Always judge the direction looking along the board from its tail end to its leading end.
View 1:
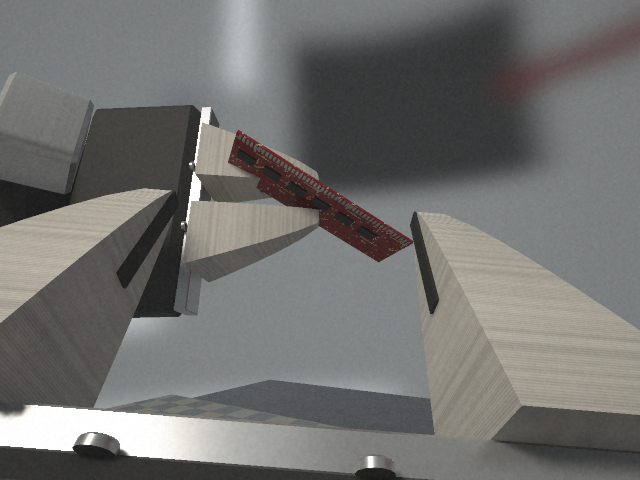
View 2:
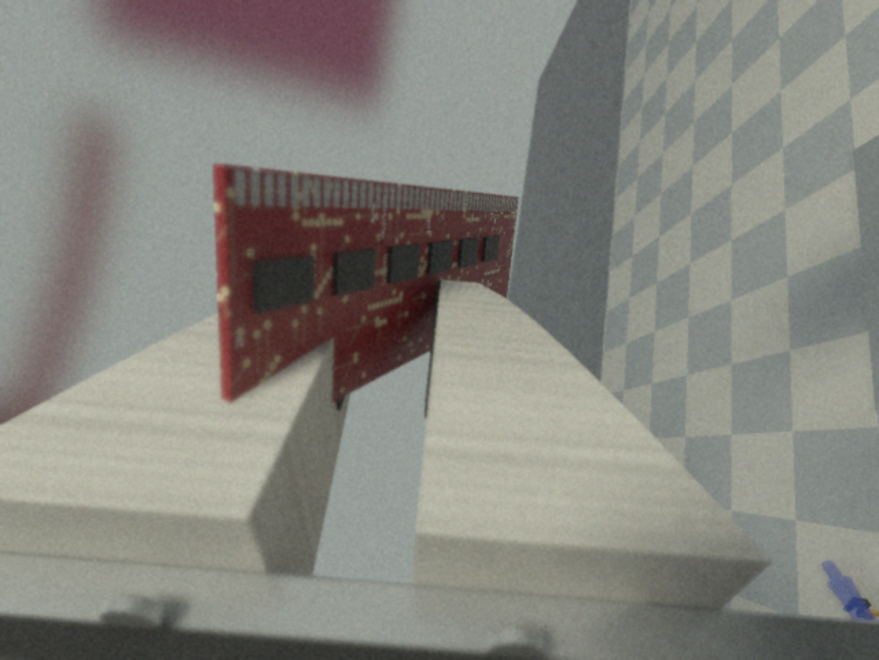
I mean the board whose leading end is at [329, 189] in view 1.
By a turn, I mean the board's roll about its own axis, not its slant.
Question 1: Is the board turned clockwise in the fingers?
No
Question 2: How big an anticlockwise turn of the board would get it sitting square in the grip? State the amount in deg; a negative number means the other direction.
-25
